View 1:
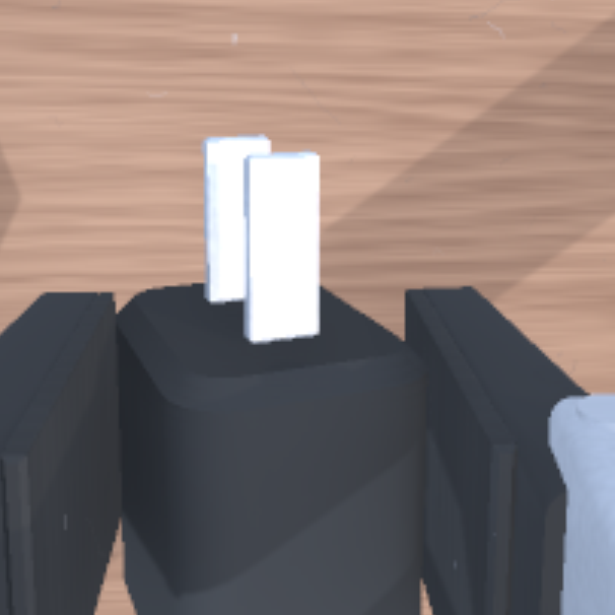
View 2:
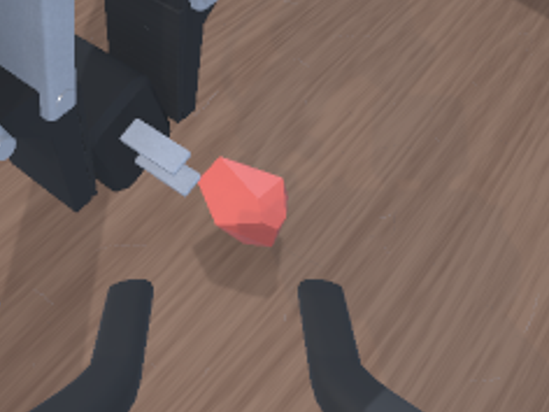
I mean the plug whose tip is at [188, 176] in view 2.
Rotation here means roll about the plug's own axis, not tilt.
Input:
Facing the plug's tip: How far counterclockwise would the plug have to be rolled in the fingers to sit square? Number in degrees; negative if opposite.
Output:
-19

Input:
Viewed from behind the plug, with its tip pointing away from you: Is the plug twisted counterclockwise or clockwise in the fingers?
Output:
clockwise

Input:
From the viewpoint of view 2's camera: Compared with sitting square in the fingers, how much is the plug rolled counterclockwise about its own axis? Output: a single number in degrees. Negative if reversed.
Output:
19

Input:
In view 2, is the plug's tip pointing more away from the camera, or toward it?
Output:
toward
